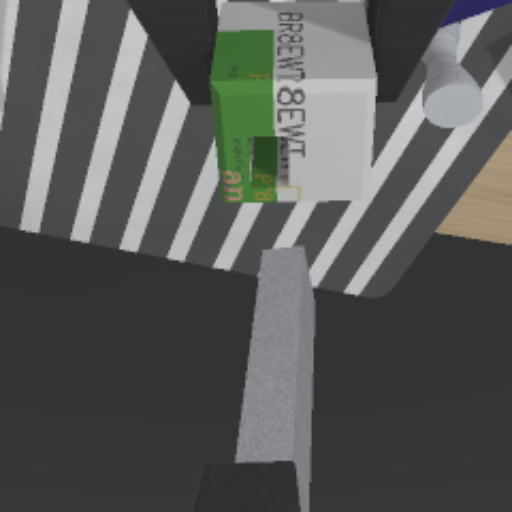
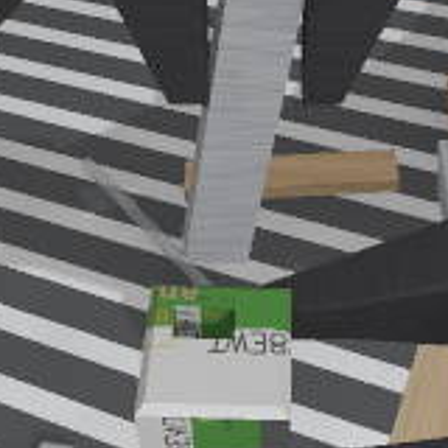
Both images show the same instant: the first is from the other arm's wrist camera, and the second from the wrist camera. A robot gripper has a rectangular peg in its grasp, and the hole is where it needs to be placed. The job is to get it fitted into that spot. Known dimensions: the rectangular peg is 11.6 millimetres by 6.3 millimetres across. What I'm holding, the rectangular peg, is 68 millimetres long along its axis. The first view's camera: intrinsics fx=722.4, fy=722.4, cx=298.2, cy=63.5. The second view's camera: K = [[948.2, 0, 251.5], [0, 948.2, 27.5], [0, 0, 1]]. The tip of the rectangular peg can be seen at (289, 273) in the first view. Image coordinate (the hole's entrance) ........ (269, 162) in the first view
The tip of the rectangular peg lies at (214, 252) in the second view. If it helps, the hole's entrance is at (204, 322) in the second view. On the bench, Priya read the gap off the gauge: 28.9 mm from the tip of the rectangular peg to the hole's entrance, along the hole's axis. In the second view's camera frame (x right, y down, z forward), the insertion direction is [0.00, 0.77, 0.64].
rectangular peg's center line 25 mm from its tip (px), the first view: (278, 414)
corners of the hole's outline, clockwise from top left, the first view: (247, 137), (288, 136), (289, 186), (250, 187)
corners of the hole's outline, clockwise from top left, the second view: (175, 305), (235, 307), (234, 339), (171, 337)
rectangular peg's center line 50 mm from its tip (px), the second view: (252, 41)
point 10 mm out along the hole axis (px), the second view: (202, 294)
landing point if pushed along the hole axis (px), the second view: (217, 339)
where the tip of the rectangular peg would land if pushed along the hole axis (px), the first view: (289, 150)

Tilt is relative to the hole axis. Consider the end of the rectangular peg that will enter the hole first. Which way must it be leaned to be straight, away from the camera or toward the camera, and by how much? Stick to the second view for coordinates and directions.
Away from the camera, 2°

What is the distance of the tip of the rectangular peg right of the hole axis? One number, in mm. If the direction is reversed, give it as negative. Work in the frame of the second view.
3

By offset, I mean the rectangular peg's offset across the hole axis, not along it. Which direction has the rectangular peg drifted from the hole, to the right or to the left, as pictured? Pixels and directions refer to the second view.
It has drifted to the right.

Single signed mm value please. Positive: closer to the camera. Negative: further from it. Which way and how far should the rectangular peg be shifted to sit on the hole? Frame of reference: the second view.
-4

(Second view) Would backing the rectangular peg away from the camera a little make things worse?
No

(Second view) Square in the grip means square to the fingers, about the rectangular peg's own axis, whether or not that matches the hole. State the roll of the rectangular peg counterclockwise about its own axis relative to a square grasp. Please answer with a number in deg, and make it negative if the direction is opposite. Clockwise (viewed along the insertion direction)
7

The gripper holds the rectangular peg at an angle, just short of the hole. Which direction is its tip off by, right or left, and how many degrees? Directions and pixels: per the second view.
Left, 8 degrees

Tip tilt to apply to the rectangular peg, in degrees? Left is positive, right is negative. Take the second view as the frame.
-8°

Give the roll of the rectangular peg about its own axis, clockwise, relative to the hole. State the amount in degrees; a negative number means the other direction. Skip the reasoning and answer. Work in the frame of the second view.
-9

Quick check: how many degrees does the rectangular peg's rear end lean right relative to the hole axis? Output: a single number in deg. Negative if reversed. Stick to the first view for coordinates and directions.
-3

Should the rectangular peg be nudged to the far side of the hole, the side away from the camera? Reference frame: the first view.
Yes

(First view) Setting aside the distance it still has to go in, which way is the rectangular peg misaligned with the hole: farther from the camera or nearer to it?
Nearer
